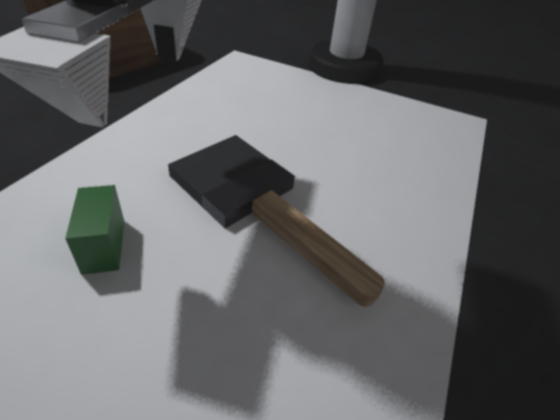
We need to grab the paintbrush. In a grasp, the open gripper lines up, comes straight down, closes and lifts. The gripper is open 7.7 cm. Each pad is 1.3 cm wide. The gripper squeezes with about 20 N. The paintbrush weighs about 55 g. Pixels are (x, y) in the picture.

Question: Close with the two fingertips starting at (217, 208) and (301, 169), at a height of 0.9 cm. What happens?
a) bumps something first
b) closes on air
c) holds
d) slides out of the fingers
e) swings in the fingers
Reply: a
